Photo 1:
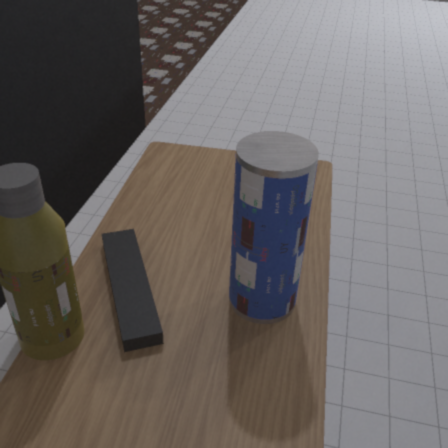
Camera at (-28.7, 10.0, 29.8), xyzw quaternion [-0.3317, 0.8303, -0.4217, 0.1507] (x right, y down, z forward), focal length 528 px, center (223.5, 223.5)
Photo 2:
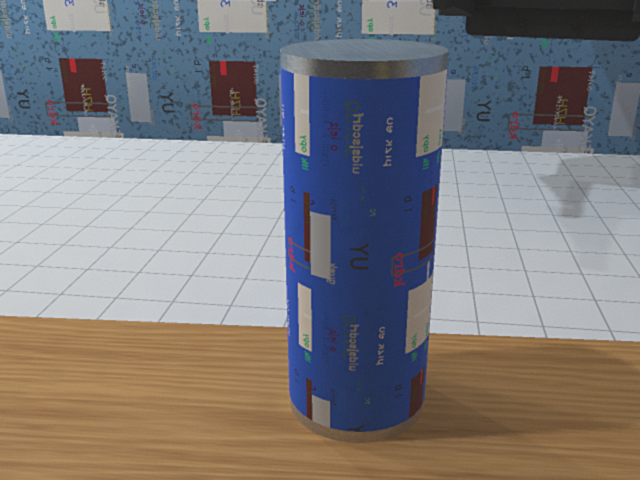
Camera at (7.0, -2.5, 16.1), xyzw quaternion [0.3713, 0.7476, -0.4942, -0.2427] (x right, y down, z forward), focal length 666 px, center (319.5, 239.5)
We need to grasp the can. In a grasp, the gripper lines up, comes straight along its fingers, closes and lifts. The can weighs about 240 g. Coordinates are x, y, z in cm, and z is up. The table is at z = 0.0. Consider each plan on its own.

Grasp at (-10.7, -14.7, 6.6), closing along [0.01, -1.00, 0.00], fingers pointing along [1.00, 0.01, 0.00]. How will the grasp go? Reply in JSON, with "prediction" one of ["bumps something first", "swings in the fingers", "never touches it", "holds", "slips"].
{"prediction": "holds"}

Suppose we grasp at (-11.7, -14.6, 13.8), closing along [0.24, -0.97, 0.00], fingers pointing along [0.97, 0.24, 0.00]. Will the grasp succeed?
No.

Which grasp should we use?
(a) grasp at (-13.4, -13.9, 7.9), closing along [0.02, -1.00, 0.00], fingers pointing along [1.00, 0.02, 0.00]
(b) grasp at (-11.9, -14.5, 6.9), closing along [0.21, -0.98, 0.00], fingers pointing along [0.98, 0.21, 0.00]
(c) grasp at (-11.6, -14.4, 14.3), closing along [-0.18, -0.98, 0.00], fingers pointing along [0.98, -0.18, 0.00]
(b)

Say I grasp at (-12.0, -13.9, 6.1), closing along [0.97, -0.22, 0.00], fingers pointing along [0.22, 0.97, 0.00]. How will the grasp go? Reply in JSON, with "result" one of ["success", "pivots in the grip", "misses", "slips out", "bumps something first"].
{"result": "success"}

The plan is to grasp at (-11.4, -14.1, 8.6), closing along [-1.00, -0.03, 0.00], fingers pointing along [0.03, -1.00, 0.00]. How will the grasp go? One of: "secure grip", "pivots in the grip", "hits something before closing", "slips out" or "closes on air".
hits something before closing

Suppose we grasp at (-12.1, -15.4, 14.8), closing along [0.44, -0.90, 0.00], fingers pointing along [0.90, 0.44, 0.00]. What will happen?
The fingers miss it, and close on air.
